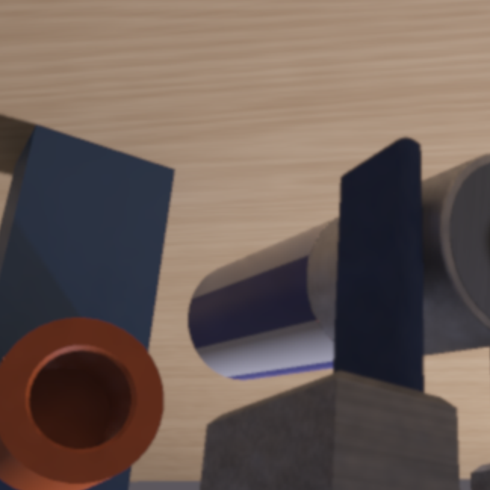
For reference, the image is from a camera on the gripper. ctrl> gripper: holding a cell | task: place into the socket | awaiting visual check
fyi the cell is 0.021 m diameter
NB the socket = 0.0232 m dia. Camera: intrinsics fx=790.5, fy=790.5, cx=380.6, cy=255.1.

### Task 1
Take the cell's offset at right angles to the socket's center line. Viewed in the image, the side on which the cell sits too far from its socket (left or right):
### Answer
Right

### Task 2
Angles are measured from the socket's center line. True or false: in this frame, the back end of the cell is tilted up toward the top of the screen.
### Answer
False

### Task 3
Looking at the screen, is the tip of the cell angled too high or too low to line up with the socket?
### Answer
Too high

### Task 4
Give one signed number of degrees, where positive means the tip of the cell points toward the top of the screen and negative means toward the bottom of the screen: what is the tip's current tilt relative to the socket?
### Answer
10.0
